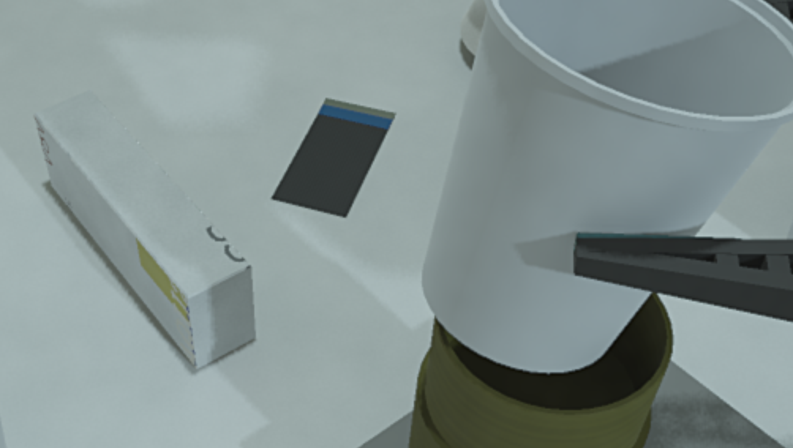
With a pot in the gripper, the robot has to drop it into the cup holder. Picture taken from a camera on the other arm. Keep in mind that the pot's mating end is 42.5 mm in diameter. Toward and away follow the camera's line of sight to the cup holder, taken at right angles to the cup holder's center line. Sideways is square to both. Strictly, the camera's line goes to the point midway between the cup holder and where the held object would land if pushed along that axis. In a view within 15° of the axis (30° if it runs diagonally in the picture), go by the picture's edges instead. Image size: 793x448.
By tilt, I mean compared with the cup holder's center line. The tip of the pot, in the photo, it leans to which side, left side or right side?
left
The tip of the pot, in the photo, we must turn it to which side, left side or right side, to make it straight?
right
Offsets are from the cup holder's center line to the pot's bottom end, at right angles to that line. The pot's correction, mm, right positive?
8.3 mm
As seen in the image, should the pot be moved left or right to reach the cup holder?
Right
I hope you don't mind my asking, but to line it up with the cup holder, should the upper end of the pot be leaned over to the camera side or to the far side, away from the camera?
Camera side
